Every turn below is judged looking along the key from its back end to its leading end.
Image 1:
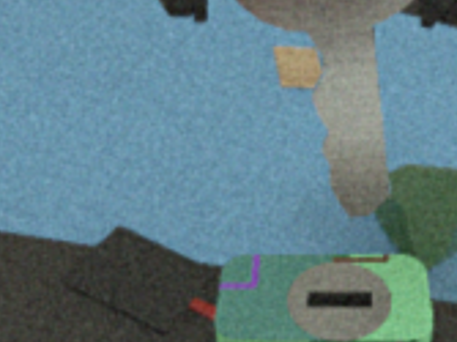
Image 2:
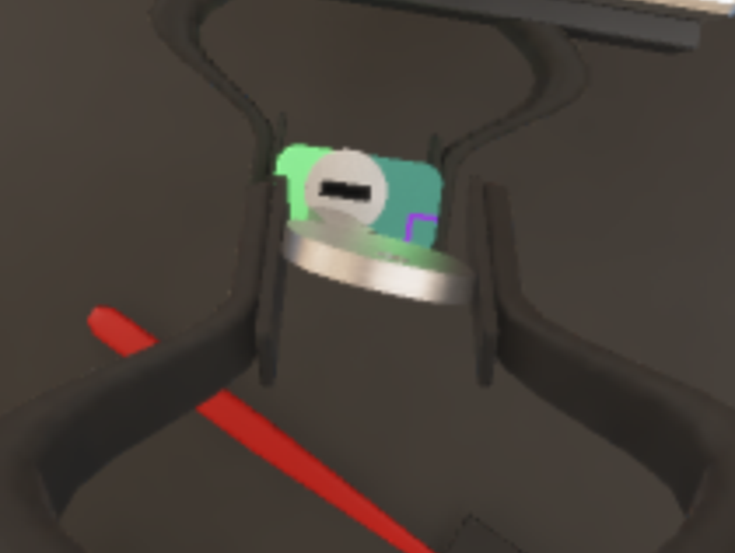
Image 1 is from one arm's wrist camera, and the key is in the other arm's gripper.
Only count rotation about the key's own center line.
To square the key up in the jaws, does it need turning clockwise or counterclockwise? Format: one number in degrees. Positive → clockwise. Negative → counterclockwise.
-14
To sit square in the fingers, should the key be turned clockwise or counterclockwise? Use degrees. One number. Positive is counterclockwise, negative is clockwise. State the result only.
+14
